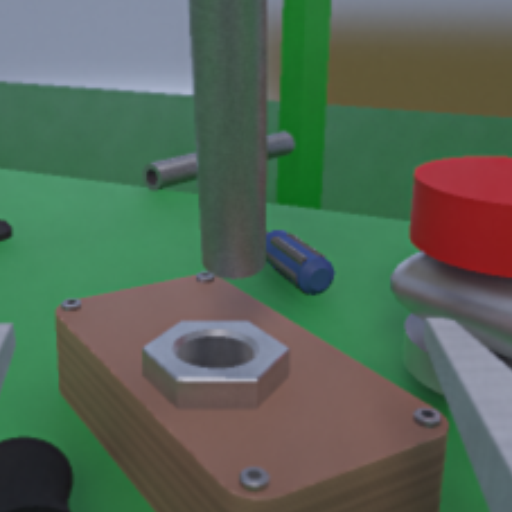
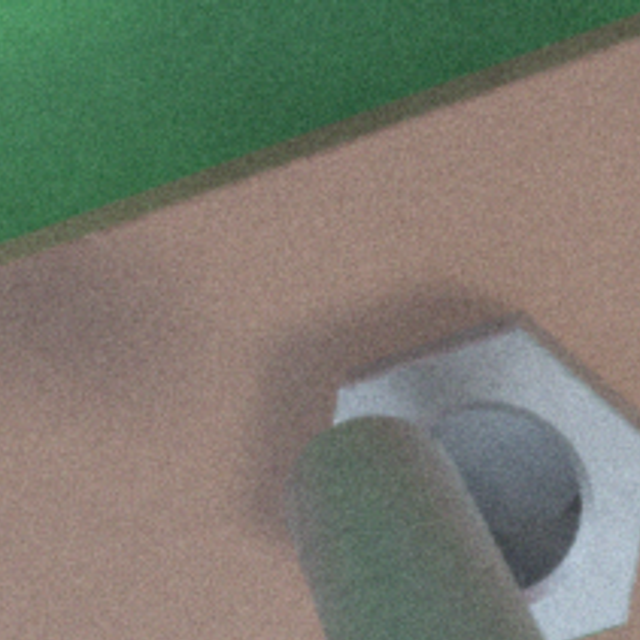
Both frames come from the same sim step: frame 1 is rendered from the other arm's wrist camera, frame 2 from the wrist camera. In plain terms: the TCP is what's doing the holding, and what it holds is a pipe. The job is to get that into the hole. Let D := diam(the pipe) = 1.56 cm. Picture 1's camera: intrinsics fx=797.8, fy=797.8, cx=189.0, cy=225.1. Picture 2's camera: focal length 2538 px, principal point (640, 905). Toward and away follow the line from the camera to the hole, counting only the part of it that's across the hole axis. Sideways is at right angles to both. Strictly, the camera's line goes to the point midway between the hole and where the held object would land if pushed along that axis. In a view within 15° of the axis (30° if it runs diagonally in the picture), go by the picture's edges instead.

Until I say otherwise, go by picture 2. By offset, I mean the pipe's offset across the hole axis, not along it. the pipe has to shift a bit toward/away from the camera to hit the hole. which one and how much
away, 2.7 mm

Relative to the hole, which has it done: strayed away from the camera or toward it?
toward

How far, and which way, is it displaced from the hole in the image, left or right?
9.8 mm left

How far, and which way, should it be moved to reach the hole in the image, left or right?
9.8 mm right
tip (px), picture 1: (234, 259)
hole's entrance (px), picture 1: (215, 347)
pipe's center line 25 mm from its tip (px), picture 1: (231, 169)
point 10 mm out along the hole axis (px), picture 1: (216, 309)
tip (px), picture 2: (372, 500)
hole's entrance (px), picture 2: (485, 508)
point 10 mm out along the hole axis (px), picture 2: (476, 538)
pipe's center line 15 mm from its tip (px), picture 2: (400, 565)
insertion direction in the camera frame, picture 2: [0.02, -0.42, 0.91]
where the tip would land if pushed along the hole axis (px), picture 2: (396, 445)
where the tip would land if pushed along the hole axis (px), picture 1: (232, 331)

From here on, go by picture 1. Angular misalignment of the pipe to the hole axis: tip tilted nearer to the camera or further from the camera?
further

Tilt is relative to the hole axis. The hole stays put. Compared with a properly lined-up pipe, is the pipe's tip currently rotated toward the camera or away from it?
The tip is rotated 16.2° away from the camera.
